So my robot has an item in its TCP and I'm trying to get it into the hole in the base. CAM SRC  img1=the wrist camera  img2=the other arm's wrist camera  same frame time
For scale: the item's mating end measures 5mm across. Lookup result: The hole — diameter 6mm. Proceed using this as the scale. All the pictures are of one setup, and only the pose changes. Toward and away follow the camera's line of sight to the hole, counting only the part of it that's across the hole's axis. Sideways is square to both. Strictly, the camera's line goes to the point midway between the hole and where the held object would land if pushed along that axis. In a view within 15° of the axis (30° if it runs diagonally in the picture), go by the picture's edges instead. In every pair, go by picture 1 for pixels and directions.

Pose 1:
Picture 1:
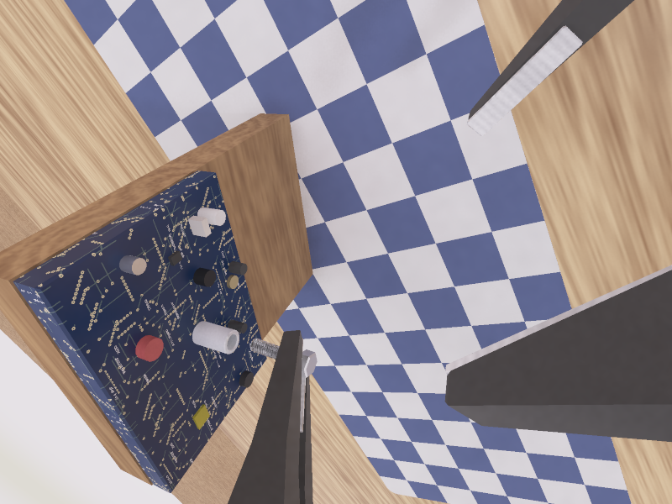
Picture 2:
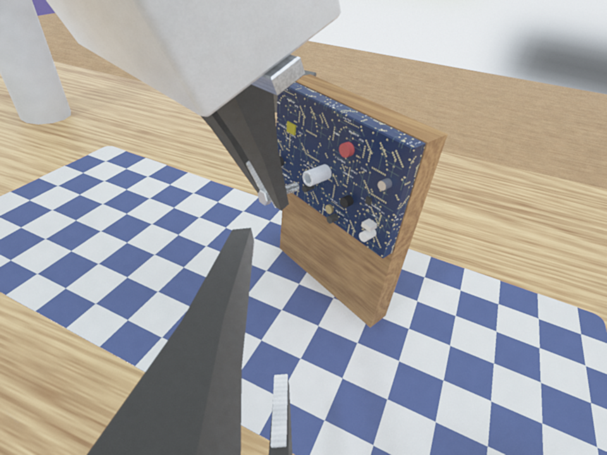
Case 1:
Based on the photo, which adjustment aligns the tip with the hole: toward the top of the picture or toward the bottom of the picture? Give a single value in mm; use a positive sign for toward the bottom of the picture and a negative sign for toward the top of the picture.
1.5

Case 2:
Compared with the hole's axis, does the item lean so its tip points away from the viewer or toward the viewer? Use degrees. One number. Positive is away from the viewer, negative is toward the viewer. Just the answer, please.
1.8

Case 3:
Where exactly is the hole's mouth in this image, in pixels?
[232, 342]

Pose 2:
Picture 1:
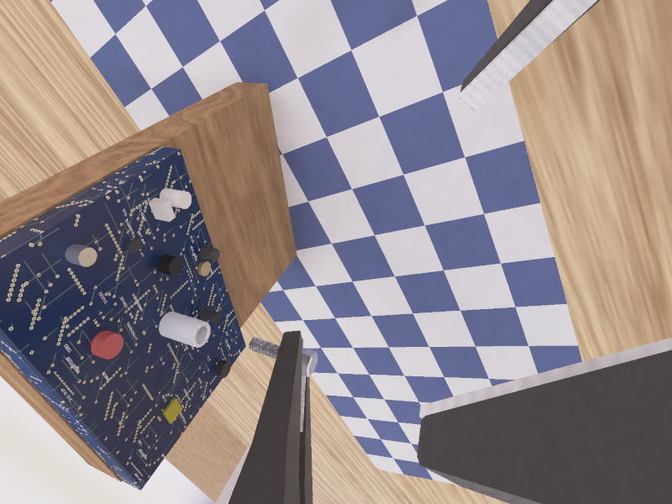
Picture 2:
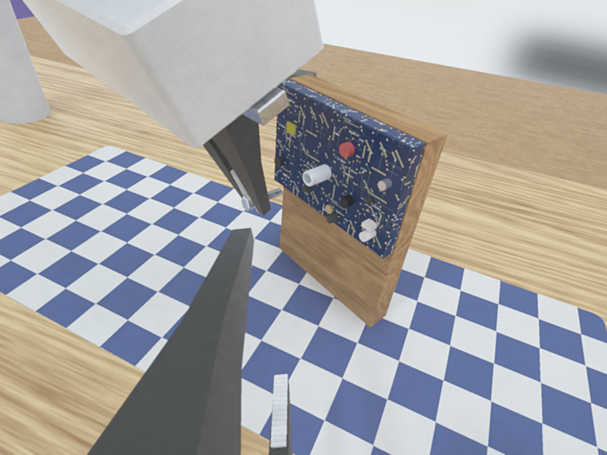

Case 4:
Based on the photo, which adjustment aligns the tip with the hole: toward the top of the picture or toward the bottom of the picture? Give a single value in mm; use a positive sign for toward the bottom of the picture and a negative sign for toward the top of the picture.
2.5

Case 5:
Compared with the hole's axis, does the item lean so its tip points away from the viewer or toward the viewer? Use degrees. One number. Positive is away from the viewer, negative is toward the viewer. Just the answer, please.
-2.2

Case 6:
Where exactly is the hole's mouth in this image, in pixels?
[202, 334]
